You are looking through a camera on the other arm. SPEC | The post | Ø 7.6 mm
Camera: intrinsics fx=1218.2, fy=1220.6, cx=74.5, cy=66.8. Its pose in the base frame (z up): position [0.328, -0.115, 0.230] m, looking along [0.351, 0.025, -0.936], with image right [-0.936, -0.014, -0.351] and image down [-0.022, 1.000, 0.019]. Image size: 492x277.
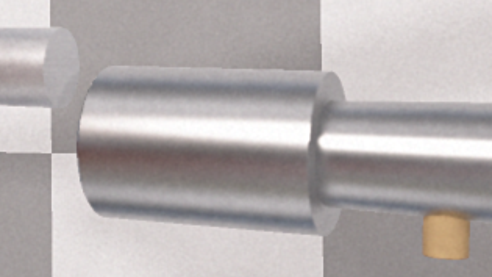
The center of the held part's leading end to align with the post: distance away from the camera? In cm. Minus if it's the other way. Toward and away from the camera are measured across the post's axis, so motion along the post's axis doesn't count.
0.03

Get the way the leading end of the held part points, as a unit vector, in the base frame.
[1.00, 0.00, -0.10]

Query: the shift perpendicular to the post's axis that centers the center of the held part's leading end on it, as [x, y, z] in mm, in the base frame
[-0.1, -6.6, -0.7]

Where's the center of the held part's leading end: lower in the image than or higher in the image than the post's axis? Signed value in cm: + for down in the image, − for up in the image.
0.67

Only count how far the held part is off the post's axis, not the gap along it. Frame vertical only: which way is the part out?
Toward the bottom

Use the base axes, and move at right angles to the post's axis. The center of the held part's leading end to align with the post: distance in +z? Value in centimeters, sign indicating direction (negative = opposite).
-0.07
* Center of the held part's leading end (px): (108, 141)
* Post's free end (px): (61, 68)
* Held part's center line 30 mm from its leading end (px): (441, 159)
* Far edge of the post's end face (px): (79, 69)
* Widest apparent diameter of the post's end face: 80 px
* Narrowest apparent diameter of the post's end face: 36 px
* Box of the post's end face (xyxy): [43, 28, 79, 107]
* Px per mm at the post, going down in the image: 10.5
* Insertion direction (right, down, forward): [-0.90, -0.02, 0.44]
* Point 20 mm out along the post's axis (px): (265, 73)
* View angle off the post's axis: 63°
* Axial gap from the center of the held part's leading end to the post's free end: 0.53 cm
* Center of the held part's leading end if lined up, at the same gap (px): (112, 69)
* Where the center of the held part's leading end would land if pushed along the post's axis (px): (57, 138)
